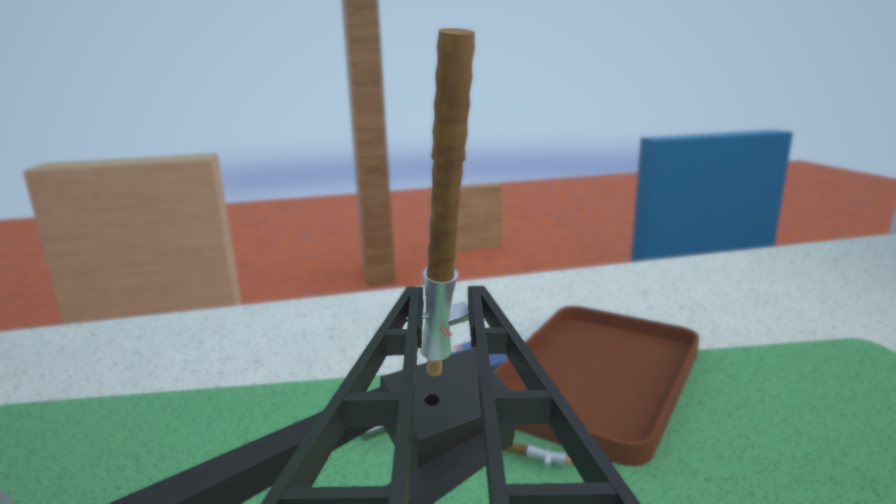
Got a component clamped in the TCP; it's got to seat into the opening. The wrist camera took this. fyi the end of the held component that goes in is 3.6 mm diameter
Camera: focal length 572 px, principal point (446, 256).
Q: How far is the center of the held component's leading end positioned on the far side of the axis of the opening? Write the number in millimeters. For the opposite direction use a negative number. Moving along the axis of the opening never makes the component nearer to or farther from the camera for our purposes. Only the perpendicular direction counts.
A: 0.0
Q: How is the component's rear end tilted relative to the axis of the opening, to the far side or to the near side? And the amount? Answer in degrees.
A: 0°
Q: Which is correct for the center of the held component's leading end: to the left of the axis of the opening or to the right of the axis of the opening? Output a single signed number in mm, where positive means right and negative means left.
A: 0.0
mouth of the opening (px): (431, 399)
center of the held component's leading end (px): (433, 371)
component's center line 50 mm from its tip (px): (447, 175)
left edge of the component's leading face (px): (426, 370)
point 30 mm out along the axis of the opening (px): (438, 299)
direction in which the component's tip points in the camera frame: [-0.06, 0.86, 0.51]
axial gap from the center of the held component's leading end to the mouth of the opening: 9.2 mm
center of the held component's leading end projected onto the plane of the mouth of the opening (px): (432, 399)
